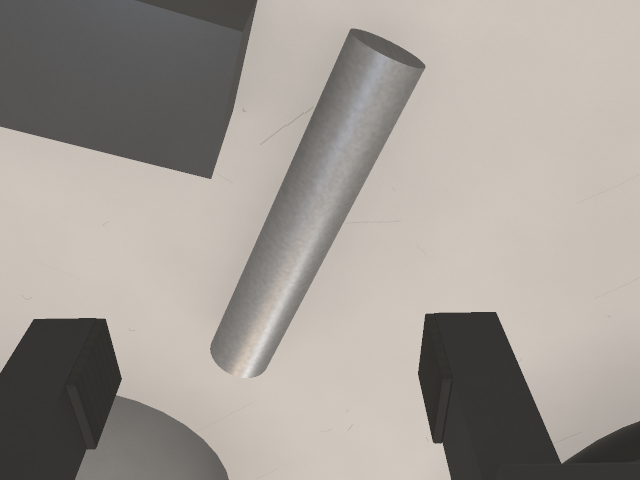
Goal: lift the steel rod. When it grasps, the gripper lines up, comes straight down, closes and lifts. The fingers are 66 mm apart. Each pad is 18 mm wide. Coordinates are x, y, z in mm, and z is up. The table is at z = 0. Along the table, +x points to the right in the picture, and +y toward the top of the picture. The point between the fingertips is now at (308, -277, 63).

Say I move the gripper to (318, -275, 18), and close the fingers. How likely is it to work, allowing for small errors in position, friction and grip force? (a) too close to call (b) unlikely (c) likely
b

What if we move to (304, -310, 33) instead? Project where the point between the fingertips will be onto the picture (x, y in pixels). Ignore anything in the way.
(267, 358)

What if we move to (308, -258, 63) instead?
(263, 275)

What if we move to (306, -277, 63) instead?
(259, 346)

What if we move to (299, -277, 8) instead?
(248, 219)

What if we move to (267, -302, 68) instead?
(94, 445)

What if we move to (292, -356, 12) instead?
(244, 410)
